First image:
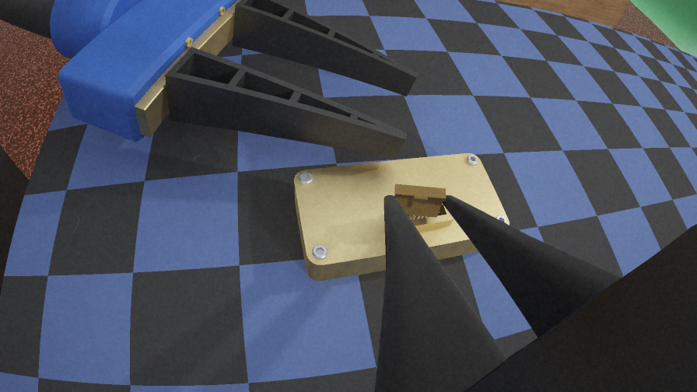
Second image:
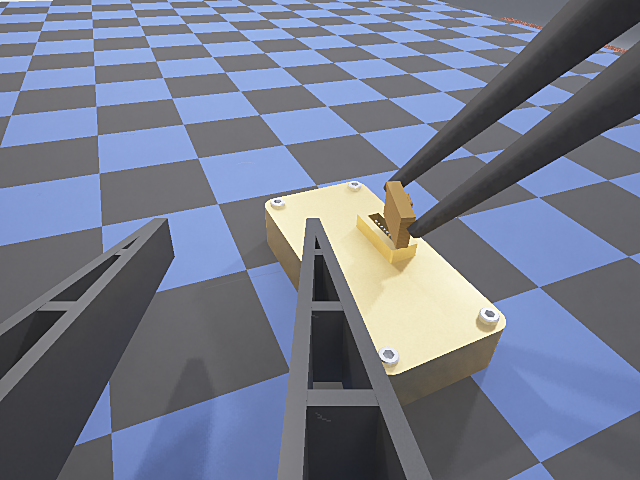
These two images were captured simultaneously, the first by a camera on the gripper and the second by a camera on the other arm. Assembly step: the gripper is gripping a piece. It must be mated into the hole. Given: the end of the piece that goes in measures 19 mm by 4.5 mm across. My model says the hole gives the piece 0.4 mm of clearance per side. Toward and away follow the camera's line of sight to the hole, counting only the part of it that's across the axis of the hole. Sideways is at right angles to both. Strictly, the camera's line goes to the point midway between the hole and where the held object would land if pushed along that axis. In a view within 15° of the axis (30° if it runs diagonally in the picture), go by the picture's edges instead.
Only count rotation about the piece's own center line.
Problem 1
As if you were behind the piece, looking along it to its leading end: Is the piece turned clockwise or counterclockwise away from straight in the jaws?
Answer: clockwise
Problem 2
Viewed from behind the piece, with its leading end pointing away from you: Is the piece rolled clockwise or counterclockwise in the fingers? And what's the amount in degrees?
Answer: 6° clockwise
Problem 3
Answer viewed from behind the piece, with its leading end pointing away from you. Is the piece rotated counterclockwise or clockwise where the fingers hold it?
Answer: clockwise
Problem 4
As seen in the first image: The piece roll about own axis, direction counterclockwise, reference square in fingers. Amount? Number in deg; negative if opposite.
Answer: -6
